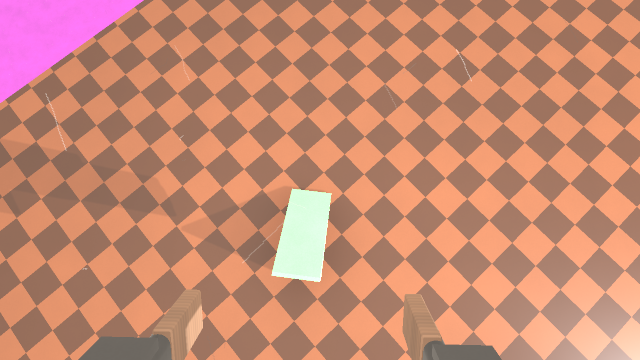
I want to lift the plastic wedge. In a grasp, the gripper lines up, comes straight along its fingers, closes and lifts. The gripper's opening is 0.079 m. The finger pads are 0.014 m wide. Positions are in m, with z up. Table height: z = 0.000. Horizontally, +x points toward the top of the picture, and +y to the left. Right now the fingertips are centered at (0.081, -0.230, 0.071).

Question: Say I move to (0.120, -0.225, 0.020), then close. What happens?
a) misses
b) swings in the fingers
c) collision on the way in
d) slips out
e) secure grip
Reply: e

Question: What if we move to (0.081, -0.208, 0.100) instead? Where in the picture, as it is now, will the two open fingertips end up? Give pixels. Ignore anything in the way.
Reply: (99, 320) and (350, 325)

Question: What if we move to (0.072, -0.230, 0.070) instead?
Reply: (201, 331) and (403, 336)

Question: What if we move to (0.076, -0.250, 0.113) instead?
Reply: (219, 346) and (511, 352)
